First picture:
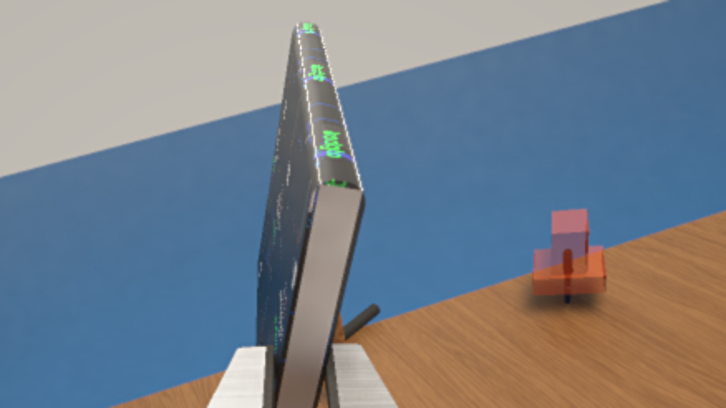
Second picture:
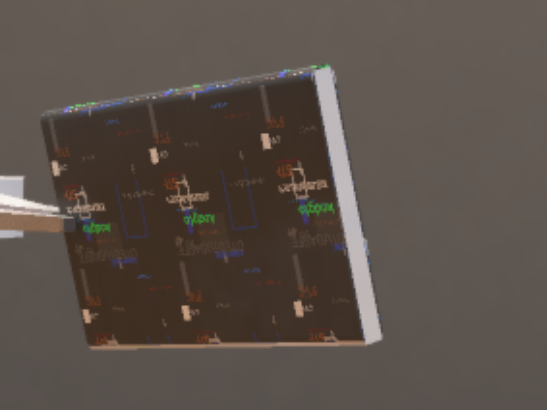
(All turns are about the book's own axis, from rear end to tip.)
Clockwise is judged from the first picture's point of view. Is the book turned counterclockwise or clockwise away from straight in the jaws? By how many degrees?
11° clockwise

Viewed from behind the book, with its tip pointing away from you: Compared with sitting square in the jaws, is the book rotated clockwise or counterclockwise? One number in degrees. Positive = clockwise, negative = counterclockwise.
11
